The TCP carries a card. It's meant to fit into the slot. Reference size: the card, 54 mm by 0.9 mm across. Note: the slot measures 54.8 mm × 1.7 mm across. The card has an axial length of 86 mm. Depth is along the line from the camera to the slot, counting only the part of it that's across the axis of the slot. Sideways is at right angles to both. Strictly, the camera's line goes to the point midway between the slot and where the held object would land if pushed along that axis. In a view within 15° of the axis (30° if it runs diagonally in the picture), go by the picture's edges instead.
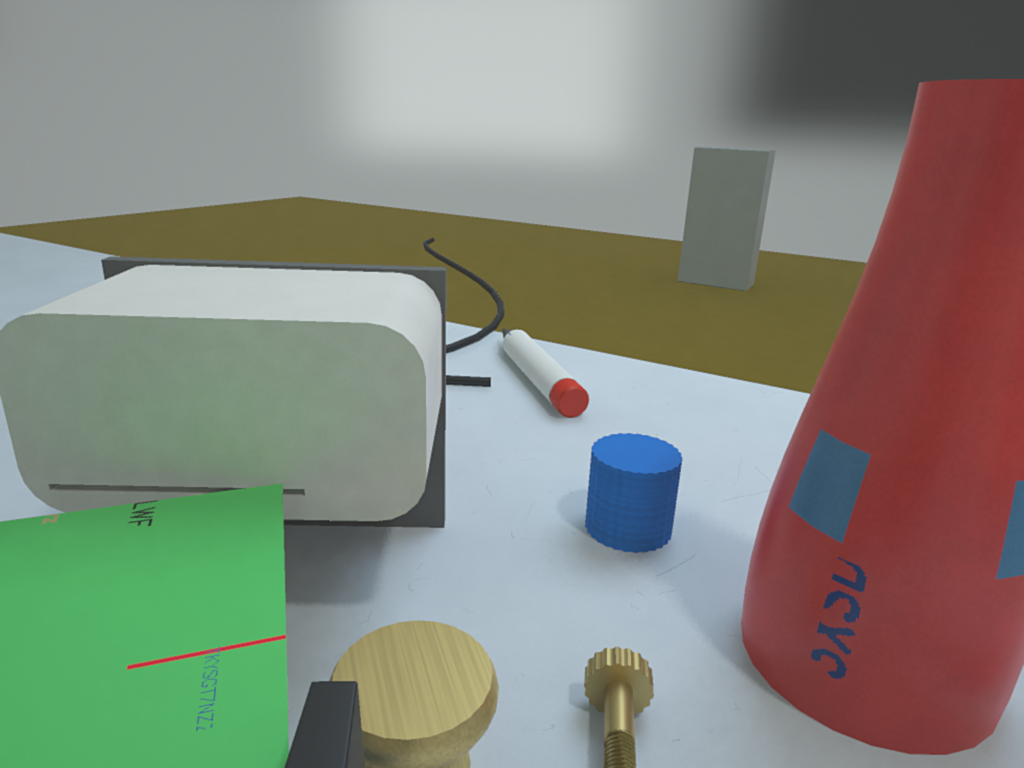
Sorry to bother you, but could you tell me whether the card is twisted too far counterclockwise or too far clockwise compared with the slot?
Counterclockwise

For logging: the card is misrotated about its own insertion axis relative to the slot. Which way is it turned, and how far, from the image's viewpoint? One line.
counterclockwise 1.6 degrees

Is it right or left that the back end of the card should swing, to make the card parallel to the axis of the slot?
Left

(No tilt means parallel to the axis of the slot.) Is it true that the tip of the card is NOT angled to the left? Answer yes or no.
no

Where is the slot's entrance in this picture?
(177, 490)

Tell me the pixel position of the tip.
(145, 503)

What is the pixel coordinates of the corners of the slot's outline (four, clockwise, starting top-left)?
(51, 484), (301, 489), (302, 496), (52, 491)

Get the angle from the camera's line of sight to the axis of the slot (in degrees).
37.3°

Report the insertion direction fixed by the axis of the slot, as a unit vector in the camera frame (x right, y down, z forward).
[-0.03, -0.36, 0.93]

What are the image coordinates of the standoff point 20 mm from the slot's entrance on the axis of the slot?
(133, 542)

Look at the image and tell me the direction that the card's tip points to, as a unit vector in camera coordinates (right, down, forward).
[-0.30, -0.35, 0.89]

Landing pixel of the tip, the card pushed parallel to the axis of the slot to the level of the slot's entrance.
(162, 485)
